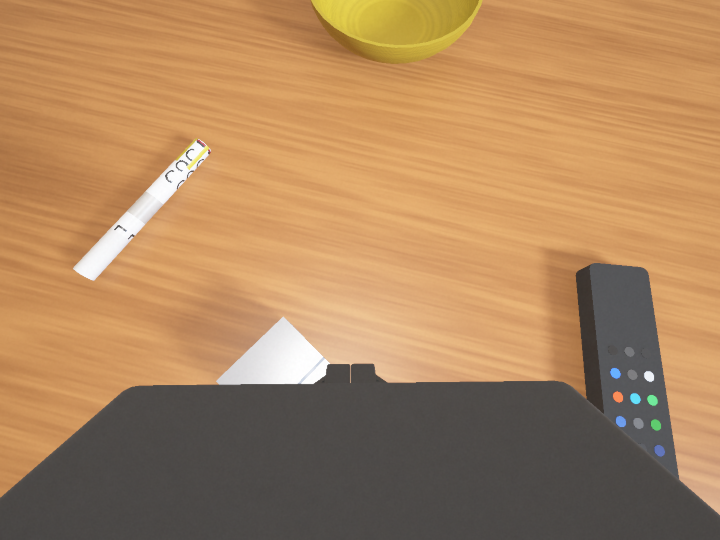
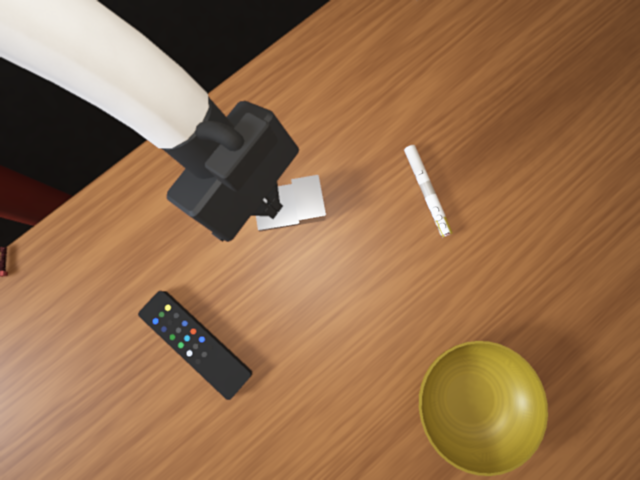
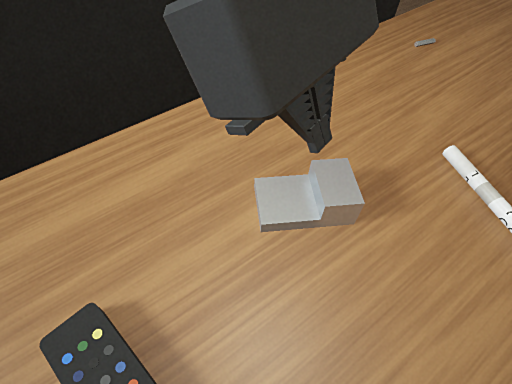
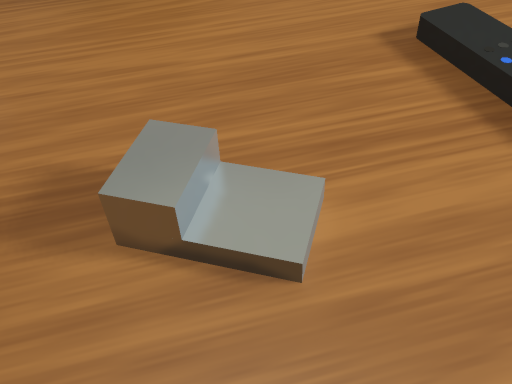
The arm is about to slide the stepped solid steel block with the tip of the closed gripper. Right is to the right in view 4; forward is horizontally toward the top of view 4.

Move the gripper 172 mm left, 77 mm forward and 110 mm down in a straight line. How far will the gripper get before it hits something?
All the way
